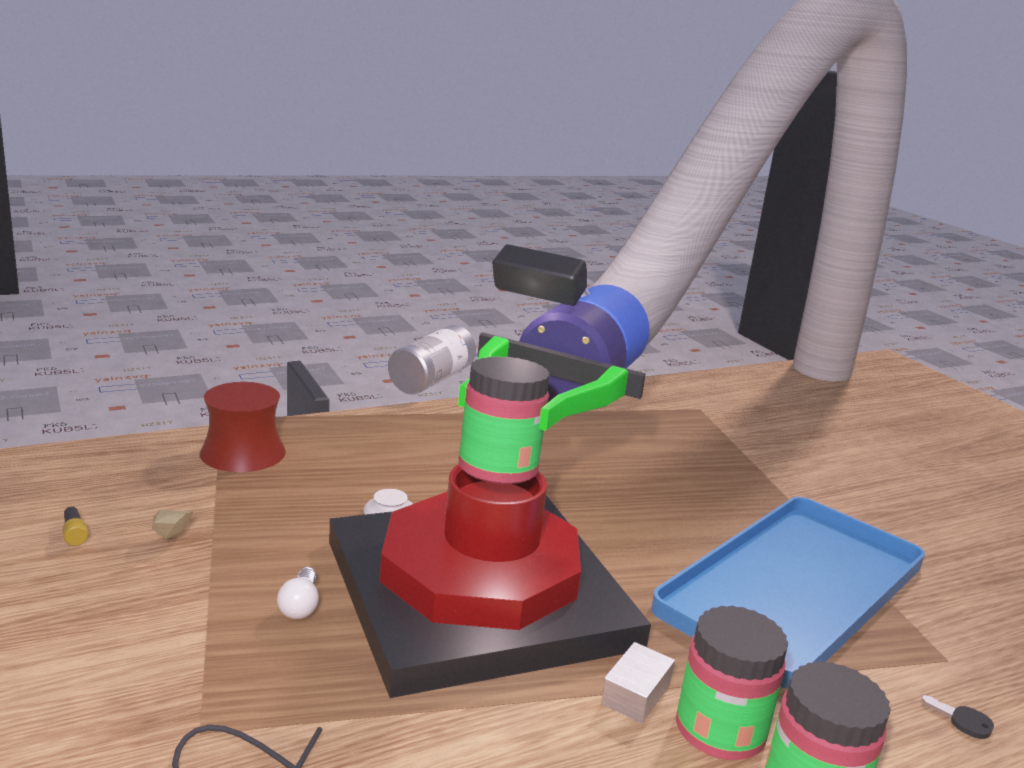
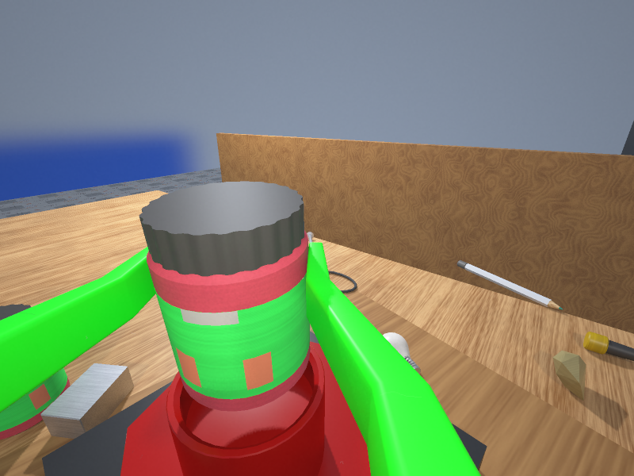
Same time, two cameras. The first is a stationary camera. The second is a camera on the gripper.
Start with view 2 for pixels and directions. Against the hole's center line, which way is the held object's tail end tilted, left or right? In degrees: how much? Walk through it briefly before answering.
Leading end at (248, 354)
50 mm back along its center line: (233, 250)
If it were straight, that would be at (235, 246)
The difference has a component of 2.6 px left
At about 2.95 px/mm, that's 2.6 / 2.95 = 0.9 mm
Its tail end leans asin(0.9 / 50) = 1° that way, so its leading end points right
Answer: 1° left
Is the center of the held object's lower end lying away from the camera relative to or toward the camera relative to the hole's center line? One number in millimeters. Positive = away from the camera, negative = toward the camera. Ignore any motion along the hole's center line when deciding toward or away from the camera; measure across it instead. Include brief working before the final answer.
View 2: leading end at (248, 354), hole at (249, 377)
View 1: leading end at (497, 467), hole at (498, 479)
Let g be the gap along the axis, d the offset away from view 2's camera, and s the offset to the right in view 2
s ≈ 0.6 mm
In view 2 it looks 8.6 mm out along the axis: 0.69 g + 0.72 d = 8.6
In view 1 it looks 7.6 mm out along the axis: 0.88 g - 0.47 d + 0.05 s = 7.6
Solving: g = 9.9 mm, d = 2.4 mm
Answer: 2.4
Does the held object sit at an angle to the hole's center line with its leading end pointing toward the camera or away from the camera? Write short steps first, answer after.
If it were straight, the held object would be seen about 47° from end-on
It's seen about 44° from end-on
Its tail end leans 47 - 44 = 3° toward the camera, so its leading end points away from the camera
Answer: away
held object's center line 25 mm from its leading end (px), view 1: (502, 432)
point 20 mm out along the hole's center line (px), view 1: (500, 452)
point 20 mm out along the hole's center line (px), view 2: (244, 339)
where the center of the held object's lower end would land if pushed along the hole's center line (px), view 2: (250, 372)
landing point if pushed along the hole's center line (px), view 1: (496, 481)
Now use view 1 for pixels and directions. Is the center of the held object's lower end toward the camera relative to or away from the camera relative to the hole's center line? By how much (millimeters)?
2.3 mm toward
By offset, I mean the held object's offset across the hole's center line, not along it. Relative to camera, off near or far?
Near
